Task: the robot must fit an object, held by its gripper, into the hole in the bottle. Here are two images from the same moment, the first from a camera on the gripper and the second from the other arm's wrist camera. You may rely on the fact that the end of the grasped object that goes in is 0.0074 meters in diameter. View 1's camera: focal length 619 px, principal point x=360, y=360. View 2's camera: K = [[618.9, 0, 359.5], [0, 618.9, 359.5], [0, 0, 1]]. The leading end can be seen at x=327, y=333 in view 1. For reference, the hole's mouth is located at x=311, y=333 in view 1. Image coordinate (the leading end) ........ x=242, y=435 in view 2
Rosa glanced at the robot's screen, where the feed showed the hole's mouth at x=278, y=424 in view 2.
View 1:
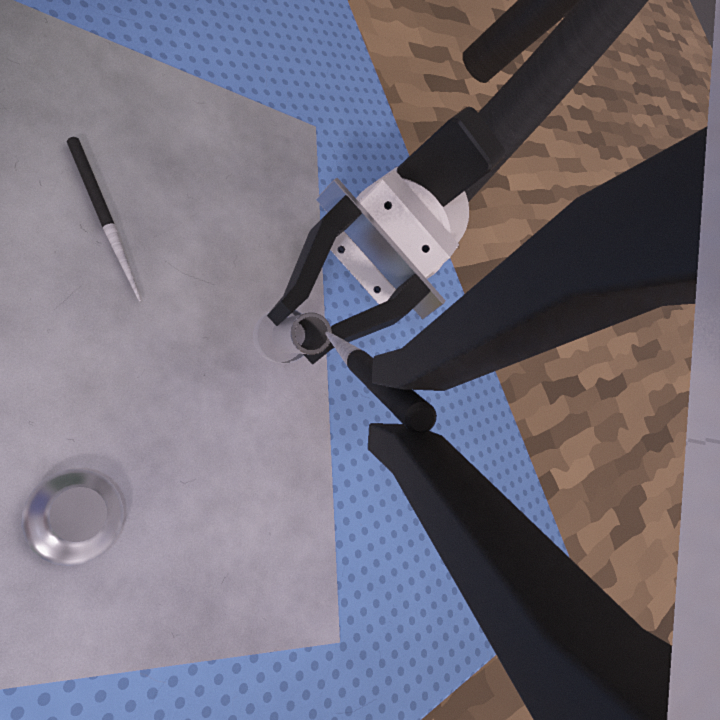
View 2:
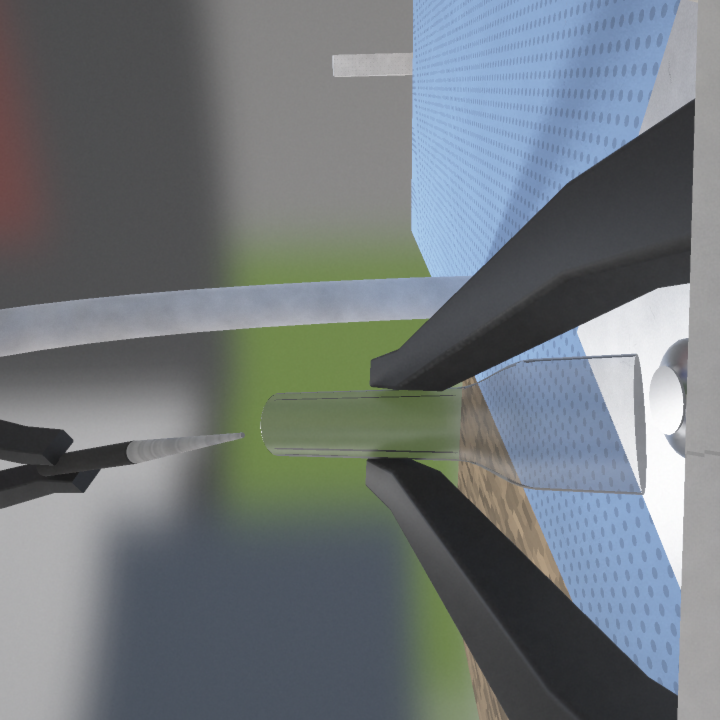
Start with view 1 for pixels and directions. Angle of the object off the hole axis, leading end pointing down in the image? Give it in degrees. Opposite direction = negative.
-11.0

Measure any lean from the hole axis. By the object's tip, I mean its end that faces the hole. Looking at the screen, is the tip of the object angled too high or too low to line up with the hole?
Too high

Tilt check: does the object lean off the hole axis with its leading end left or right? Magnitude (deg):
1.4 degrees right

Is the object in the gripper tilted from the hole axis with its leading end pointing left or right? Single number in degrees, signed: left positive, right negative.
-1.4
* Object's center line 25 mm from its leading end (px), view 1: x=340, y=345
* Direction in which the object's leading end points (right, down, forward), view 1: [-0.24, -0.21, 0.95]
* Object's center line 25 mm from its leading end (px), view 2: x=186, y=444
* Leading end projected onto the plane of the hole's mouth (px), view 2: x=272, y=435
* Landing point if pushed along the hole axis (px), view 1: x=321, y=333
